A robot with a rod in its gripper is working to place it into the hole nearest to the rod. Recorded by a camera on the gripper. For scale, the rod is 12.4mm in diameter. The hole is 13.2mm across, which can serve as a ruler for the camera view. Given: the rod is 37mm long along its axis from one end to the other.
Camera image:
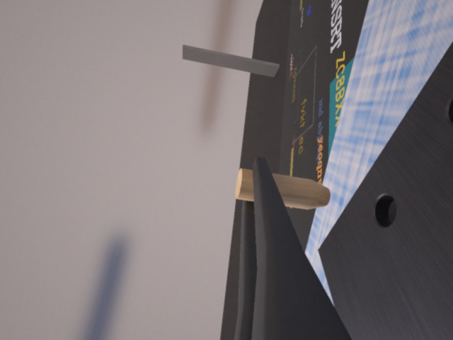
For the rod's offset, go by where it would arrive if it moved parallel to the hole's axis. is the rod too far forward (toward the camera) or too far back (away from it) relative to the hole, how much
too far back, 3 mm
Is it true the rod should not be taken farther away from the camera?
Yes
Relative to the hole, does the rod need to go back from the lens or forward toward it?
Forward toward the lens, 3 mm.
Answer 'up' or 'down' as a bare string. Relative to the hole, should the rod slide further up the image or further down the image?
down
